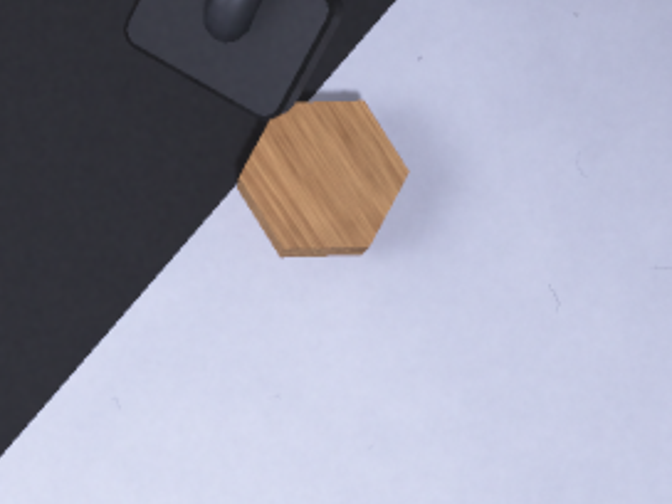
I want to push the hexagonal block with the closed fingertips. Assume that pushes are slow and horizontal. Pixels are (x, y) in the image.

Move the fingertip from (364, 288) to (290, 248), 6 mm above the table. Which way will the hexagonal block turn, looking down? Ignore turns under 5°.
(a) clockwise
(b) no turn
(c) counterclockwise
a

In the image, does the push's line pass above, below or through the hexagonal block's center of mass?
Below it

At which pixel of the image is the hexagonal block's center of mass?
(321, 180)

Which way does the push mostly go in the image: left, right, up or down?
left
